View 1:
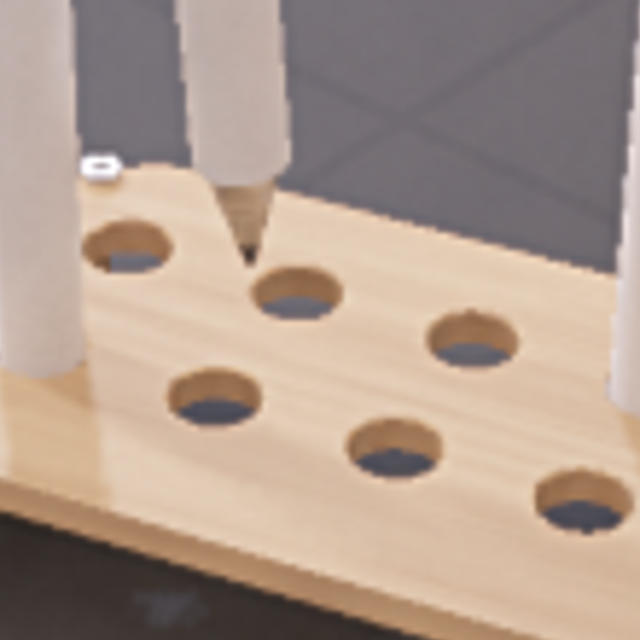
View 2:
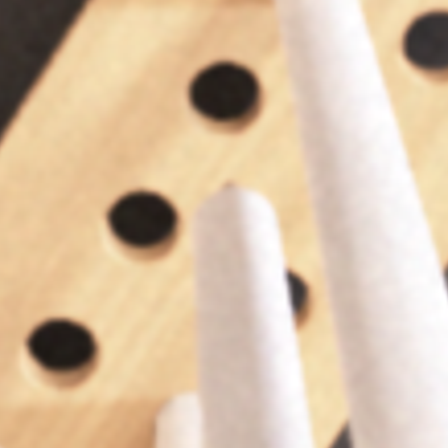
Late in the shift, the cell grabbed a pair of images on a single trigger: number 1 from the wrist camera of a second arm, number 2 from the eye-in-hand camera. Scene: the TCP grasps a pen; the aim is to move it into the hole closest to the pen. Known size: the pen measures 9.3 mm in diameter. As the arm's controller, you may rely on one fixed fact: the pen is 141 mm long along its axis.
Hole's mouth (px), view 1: (215, 396)
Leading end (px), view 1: (250, 264)
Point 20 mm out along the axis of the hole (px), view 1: (213, 228)
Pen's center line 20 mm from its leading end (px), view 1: (235, 85)
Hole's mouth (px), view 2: (224, 98)
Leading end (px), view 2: (228, 184)
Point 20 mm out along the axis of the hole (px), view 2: (229, 172)
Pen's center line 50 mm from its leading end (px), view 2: (252, 418)
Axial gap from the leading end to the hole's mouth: 15.5 mm
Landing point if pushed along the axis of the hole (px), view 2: (224, 126)
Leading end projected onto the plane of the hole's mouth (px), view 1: (251, 393)

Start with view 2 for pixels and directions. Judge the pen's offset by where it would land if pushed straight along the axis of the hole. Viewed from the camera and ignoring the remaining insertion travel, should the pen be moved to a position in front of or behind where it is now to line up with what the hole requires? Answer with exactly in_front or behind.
in_front

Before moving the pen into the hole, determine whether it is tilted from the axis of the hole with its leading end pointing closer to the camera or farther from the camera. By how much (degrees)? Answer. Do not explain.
Farther, 4°

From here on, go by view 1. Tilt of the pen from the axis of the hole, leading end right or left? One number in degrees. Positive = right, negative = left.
4

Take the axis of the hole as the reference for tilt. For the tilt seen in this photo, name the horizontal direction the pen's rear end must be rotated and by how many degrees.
Right, 4°

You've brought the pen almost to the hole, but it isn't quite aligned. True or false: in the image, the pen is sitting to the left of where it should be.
False
